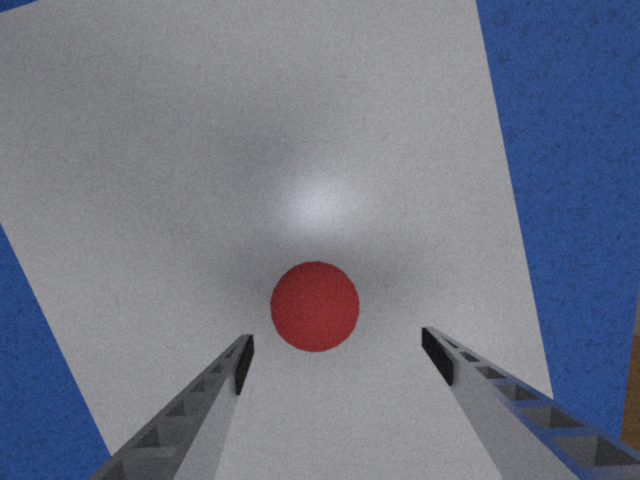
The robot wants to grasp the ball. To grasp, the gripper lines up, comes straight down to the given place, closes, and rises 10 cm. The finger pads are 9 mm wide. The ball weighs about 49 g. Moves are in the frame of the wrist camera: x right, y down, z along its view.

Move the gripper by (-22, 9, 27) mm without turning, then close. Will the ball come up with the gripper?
No

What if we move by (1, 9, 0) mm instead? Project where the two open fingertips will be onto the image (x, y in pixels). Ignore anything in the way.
(256, 362) and (423, 355)

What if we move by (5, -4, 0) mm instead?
(264, 335) and (431, 328)

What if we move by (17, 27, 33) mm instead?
(295, 371) and (432, 365)

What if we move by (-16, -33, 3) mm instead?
(222, 272) and (386, 266)

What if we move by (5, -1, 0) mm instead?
(264, 340) and (431, 333)

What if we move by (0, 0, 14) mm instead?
(259, 334) and (412, 328)

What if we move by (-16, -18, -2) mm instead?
(218, 305) and (387, 298)

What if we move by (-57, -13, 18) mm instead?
(152, 307) and (303, 301)
